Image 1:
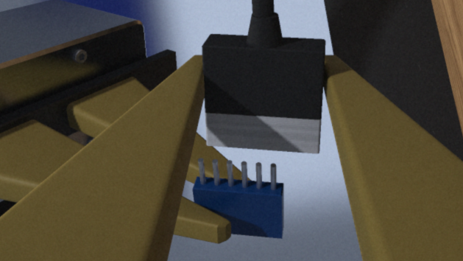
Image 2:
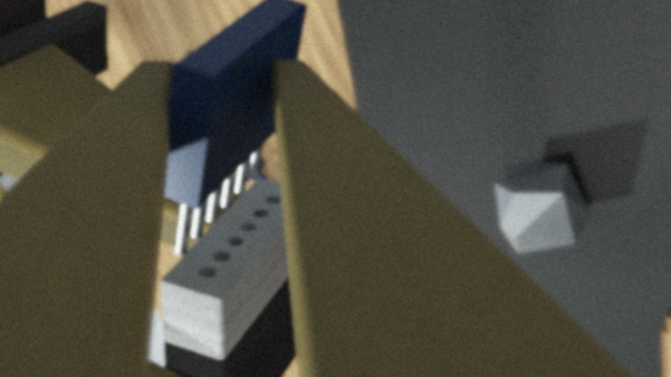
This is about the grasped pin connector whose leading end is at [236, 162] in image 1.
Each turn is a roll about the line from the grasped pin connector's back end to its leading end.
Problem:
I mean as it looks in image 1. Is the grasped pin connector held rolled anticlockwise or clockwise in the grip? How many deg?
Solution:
anticlockwise, 27°
